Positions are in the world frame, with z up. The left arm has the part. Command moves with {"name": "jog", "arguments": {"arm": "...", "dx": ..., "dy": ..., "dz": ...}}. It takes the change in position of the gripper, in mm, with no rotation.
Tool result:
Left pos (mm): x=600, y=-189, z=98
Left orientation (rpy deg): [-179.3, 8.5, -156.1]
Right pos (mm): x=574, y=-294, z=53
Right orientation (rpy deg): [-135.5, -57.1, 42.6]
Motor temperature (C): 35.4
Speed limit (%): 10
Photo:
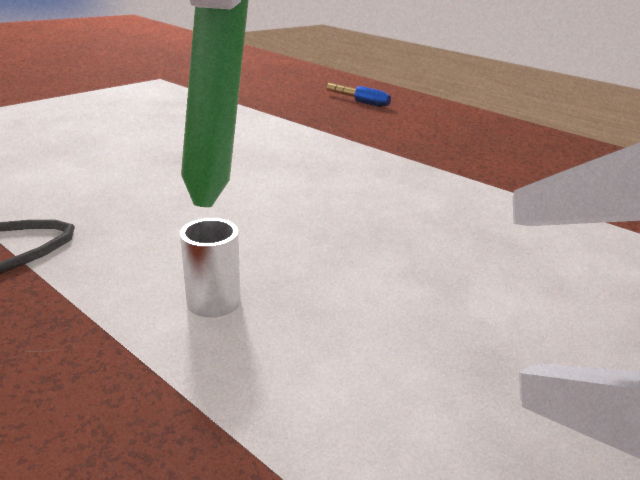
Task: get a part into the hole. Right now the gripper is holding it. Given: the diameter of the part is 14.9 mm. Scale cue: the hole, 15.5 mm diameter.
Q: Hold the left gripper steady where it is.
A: {"name": "jog", "arguments": {"arm": "left", "dx": 0, "dy": 0, "dz": 0}}
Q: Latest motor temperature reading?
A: 35.4 C
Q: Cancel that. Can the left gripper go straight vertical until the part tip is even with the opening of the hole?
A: {"name": "jog", "arguments": {"arm": "left", "dx": 0, "dy": 0, "dz": -11}}
